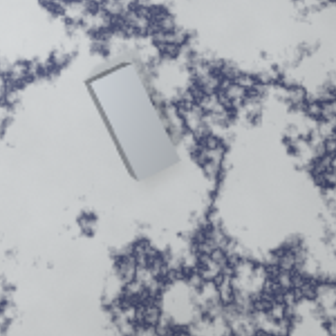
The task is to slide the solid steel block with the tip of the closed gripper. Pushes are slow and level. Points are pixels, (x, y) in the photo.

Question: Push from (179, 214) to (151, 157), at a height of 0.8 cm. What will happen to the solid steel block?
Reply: It slides along with almost no turn.
